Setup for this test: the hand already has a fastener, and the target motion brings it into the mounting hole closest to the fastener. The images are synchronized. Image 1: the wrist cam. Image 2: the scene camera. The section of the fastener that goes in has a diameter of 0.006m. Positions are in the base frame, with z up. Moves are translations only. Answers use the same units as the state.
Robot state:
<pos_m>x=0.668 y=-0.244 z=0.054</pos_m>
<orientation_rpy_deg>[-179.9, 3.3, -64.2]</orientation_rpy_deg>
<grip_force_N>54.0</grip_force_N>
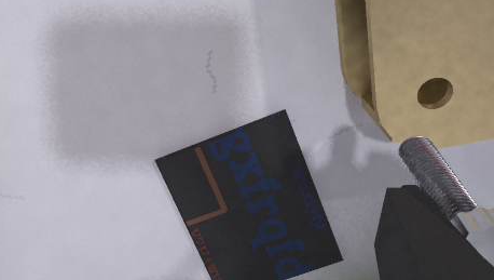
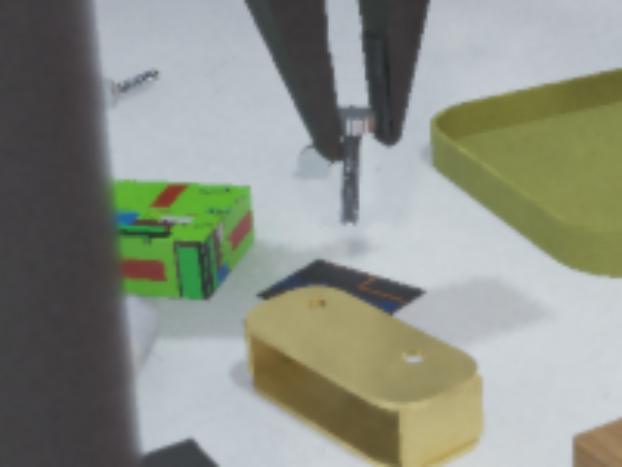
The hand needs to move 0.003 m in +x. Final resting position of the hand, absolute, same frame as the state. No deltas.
x=0.671 y=-0.244 z=0.054

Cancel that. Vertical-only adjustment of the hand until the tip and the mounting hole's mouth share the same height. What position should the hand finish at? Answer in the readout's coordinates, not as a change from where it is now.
x=0.668 y=-0.244 z=0.029
